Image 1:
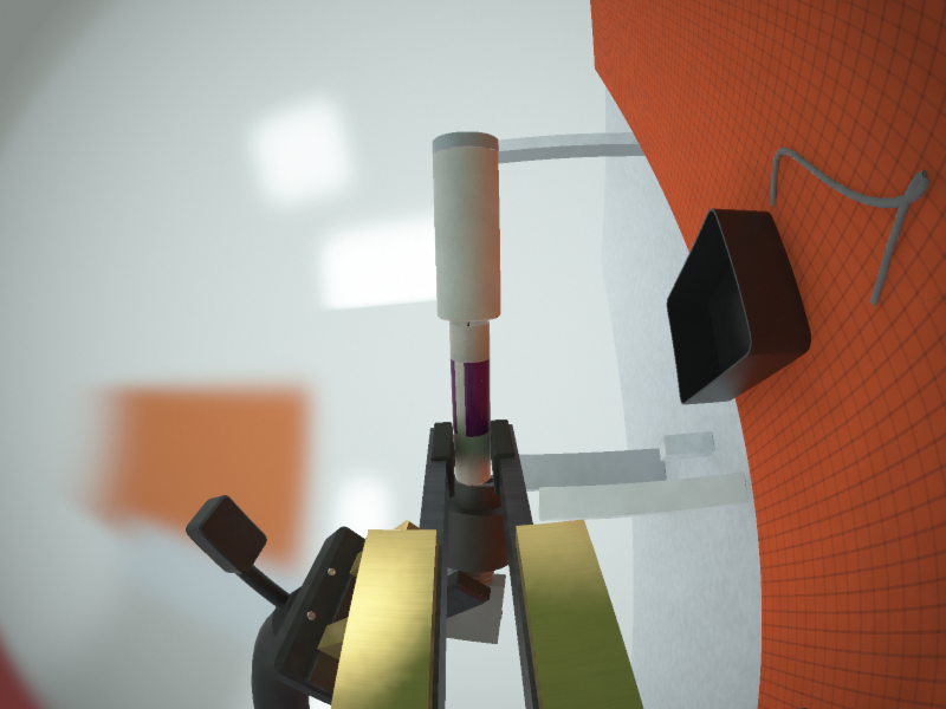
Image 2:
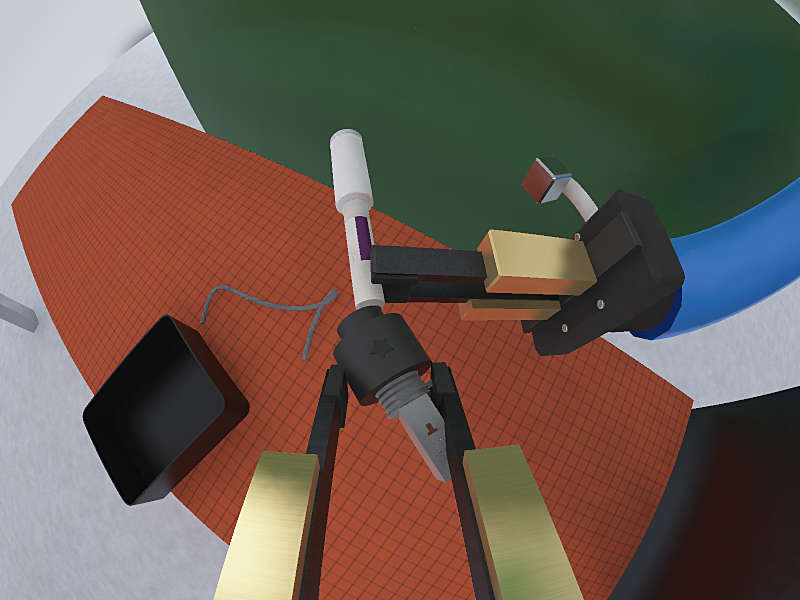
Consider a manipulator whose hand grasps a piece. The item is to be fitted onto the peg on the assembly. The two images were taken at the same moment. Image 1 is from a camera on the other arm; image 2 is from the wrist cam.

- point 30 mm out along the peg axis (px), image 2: (382, 375)
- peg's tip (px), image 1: (473, 479)
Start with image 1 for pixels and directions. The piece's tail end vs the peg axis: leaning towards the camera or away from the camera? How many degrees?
20° towards
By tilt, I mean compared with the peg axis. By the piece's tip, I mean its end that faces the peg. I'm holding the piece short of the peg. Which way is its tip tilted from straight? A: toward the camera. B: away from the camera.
B
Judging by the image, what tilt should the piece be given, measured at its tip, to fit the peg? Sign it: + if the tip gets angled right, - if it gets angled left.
-5°
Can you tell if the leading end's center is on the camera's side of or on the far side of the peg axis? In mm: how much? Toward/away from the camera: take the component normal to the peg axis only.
5.9 mm to the far side
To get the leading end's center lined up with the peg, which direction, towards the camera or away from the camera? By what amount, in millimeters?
5.9 mm towards
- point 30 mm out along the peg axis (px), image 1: (474, 537)
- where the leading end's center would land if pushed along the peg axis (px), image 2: (357, 312)
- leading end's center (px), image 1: (477, 479)
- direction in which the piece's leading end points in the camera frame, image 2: [-0.51, -0.76, 0.40]
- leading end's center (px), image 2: (358, 320)
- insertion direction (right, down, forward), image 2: [-0.18, -0.89, 0.42]
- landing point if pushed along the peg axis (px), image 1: (477, 471)
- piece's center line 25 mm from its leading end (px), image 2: (387, 368)
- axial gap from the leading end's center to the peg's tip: 3.8 mm
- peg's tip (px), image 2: (371, 310)
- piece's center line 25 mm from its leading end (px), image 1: (472, 536)
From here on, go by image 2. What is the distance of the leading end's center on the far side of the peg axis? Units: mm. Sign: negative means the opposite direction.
0.9
